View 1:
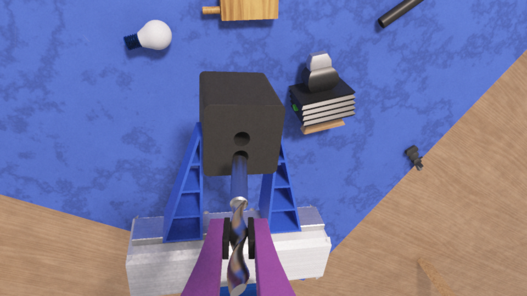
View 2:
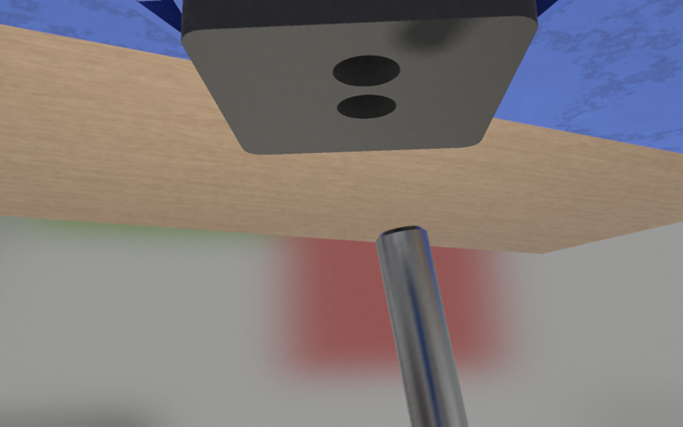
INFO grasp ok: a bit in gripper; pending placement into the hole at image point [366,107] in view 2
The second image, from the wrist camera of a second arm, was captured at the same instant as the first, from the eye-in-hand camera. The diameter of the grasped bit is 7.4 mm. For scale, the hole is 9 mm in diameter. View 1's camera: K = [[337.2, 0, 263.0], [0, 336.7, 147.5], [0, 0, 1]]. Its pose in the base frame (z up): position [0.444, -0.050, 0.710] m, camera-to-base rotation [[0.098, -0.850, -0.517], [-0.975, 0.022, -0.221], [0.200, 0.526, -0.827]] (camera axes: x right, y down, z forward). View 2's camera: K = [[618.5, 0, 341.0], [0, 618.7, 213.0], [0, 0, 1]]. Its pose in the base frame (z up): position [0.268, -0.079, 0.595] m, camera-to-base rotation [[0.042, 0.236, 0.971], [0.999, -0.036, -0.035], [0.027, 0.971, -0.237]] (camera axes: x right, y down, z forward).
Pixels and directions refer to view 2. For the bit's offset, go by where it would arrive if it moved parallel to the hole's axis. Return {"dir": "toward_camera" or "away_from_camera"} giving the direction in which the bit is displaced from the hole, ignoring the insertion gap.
{"dir": "toward_camera"}
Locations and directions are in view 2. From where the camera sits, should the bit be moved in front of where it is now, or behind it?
behind
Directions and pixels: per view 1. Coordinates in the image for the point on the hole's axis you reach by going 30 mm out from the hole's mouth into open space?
(251, 172)
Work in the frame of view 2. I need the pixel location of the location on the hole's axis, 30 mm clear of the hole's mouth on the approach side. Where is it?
(373, 309)
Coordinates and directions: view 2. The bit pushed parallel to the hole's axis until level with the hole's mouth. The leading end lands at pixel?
(394, 103)
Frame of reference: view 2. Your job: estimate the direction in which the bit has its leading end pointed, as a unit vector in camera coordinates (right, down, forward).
[-0.17, -0.96, 0.24]
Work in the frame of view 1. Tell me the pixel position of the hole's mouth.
(241, 139)
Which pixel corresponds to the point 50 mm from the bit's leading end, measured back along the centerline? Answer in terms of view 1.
(238, 239)
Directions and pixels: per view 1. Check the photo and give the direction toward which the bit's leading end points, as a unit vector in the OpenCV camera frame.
[-0.06, -0.52, 0.85]
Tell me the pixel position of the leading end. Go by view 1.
(239, 161)
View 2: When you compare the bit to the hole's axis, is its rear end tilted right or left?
right
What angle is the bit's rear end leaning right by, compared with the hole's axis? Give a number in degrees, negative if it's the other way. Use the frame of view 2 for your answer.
9
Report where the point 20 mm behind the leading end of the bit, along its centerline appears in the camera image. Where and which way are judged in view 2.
(429, 376)
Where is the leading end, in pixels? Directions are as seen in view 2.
(400, 231)
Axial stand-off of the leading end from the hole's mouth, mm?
19.3 mm
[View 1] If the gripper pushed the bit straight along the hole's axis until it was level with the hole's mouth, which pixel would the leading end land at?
(234, 140)
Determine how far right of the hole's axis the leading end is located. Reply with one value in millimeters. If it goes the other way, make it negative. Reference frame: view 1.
-4.2
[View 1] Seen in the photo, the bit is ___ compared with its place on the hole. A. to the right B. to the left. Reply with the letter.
B
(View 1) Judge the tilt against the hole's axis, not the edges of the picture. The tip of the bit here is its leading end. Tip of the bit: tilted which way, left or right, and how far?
8° to the right
